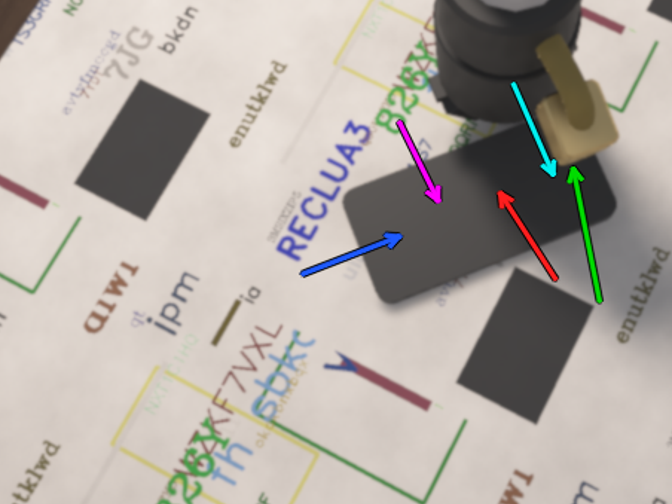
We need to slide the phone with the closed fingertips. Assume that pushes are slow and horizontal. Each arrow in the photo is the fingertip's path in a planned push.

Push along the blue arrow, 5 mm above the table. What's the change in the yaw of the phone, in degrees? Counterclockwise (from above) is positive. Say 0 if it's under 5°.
0
